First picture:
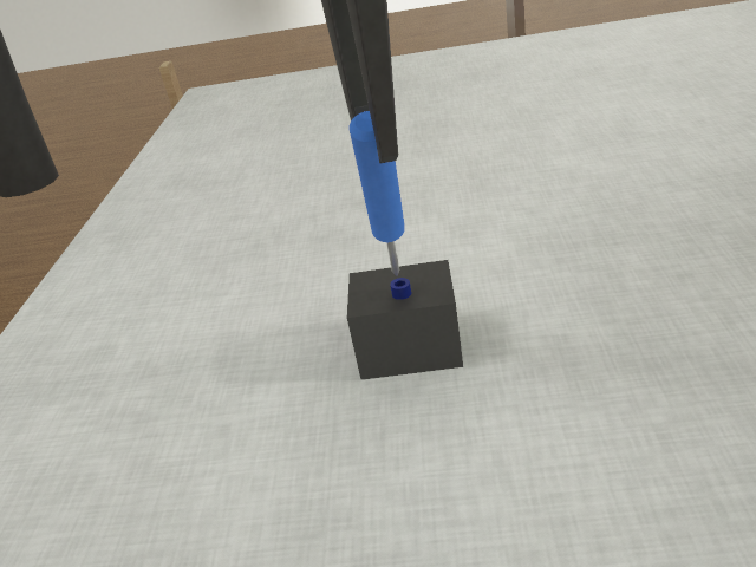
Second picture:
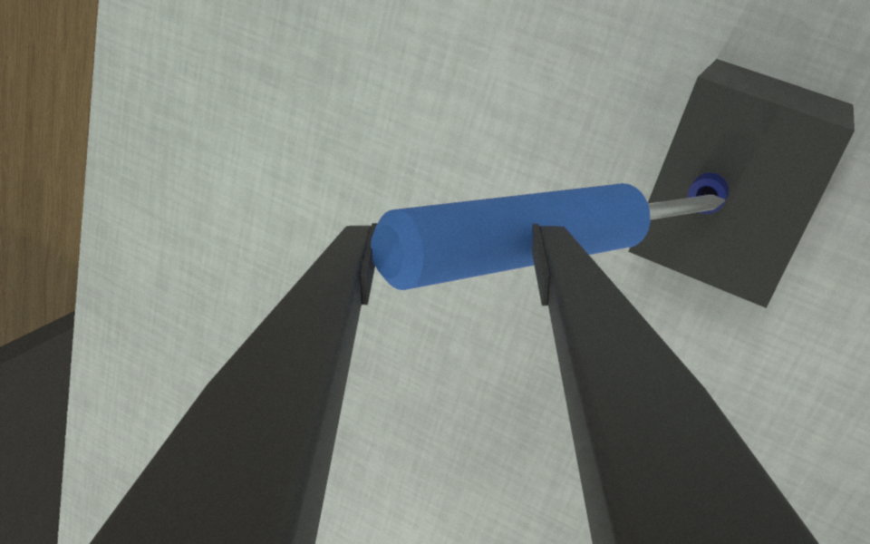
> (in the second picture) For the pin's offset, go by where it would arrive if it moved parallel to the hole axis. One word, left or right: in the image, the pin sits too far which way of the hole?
right
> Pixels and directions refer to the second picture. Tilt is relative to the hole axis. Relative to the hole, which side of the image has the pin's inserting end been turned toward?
Right
